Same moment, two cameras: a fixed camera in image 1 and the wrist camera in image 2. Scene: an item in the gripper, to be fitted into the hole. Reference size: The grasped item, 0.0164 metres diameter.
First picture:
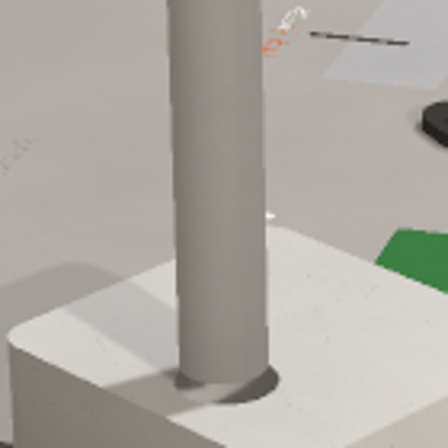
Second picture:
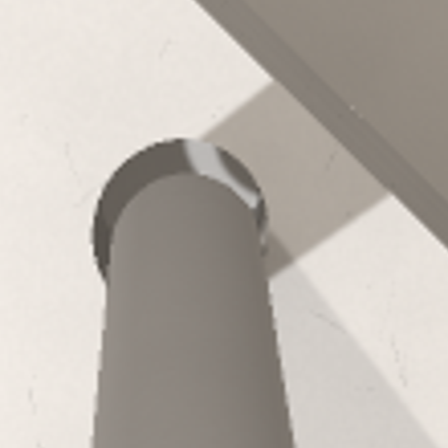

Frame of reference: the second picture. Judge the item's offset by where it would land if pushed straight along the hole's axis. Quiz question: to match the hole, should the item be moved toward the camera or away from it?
Toward it
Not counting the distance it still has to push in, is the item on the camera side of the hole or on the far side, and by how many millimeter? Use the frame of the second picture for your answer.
On the far side, 1 mm.
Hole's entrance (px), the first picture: (226, 380)
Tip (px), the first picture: (223, 363)
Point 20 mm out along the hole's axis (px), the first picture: (224, 281)
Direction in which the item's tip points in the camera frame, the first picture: [-0.01, 0.91, 0.42]
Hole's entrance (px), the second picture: (180, 235)
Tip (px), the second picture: (185, 255)
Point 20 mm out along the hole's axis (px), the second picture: (181, 292)
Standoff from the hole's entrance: 3 mm
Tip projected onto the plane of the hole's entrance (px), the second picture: (185, 247)
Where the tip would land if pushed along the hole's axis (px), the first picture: (224, 377)
